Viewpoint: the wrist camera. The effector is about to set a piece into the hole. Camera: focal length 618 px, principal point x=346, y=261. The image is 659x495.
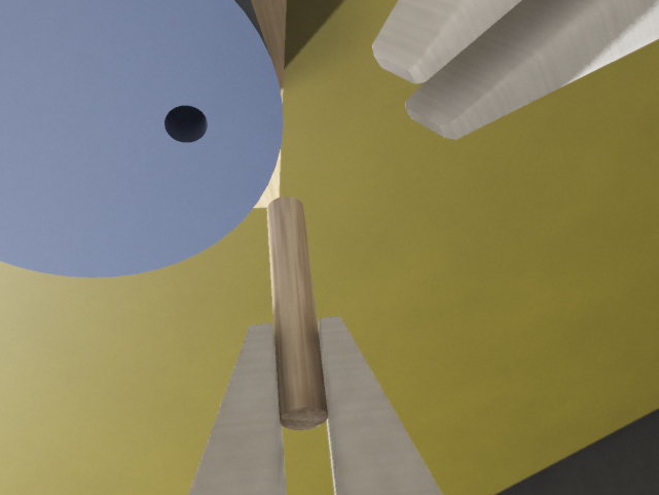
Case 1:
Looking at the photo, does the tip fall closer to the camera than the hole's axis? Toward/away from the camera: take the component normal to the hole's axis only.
no
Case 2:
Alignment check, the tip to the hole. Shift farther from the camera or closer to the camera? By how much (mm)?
19 mm closer
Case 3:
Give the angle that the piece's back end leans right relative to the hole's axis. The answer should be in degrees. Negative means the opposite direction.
-7
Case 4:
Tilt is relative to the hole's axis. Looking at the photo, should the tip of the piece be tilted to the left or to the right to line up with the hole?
To the left.
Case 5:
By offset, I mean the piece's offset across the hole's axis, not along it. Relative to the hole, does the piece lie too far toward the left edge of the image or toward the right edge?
It lies too far toward the right edge.
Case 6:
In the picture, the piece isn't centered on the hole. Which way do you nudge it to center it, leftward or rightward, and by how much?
Leftward, 18 mm
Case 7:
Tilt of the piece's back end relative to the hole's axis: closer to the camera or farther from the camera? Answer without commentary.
farther
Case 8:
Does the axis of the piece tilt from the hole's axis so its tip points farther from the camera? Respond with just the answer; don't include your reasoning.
no
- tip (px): x=285, y=209
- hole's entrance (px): x=186, y=124
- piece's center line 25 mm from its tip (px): x=293, y=295
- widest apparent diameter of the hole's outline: 43 px
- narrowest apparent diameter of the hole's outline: 37 px
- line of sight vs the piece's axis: 44 deg
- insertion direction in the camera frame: [-0.24, -0.66, 0.71]
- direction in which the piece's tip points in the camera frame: [-0.13, -0.75, 0.65]
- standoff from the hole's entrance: 12 mm
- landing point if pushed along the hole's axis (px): x=277, y=180
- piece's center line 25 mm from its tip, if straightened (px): x=306, y=284
